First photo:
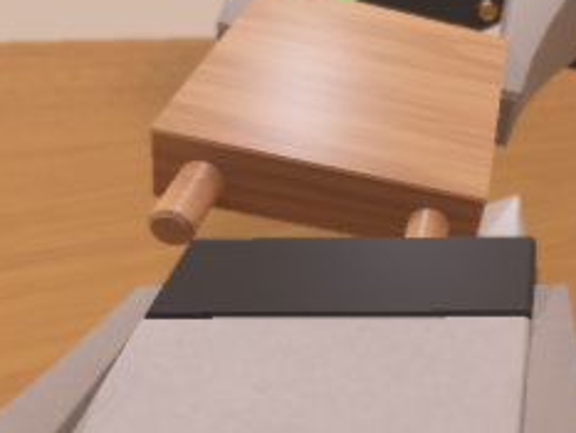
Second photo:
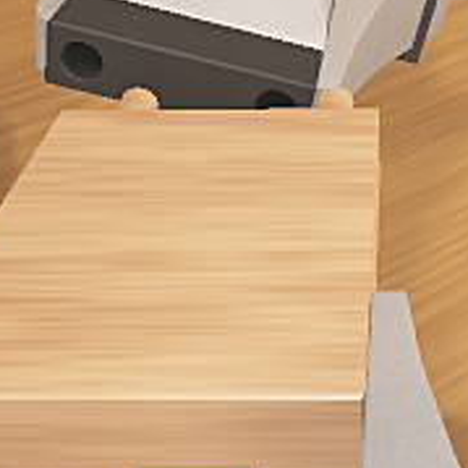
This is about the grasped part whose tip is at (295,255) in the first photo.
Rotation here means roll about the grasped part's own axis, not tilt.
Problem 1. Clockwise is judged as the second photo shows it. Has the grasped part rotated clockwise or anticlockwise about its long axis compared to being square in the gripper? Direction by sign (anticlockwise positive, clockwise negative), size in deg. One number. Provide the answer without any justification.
0.0
